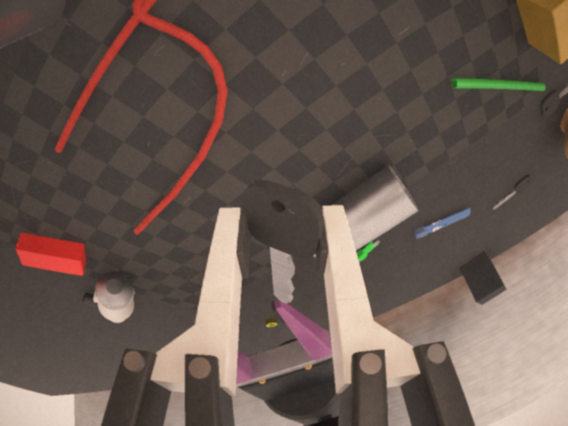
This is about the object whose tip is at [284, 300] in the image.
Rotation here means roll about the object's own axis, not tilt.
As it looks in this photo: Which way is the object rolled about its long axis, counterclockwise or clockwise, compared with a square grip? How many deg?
Clockwise, 28 deg

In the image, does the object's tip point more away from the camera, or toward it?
Away

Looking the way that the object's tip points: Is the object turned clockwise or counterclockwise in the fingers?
Clockwise
